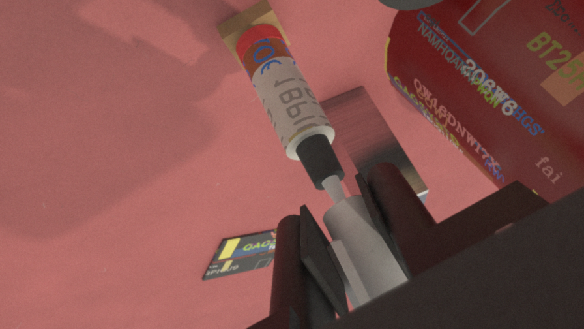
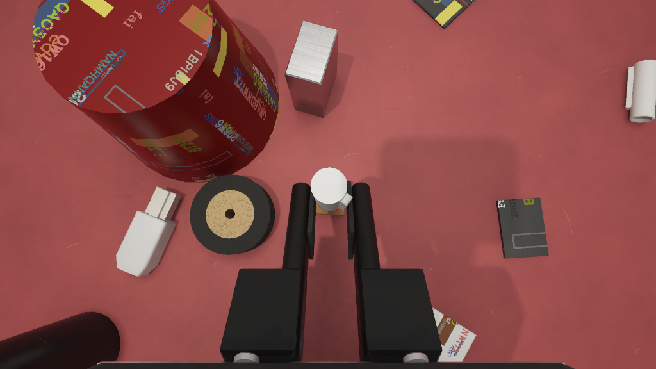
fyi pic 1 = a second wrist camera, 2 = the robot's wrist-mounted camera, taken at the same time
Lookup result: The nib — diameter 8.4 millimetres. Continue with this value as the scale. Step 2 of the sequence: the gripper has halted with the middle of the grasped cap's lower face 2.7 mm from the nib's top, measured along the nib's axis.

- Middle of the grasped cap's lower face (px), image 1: (344, 208)
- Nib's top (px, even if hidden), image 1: (343, 205)
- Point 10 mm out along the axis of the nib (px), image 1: (363, 244)
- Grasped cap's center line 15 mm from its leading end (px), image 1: (377, 270)
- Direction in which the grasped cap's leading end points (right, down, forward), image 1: [-0.39, -0.78, 0.49]
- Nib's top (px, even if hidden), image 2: (330, 186)
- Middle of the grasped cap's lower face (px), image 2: (329, 197)
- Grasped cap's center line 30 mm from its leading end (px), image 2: (329, 187)
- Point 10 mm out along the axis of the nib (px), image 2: (330, 183)
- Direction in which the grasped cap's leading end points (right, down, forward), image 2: [0.00, 0.14, 0.99]
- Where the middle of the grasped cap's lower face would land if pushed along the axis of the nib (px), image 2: (329, 198)
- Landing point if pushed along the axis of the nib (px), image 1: (339, 198)
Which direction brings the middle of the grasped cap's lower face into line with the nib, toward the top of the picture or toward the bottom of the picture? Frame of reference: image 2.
Up
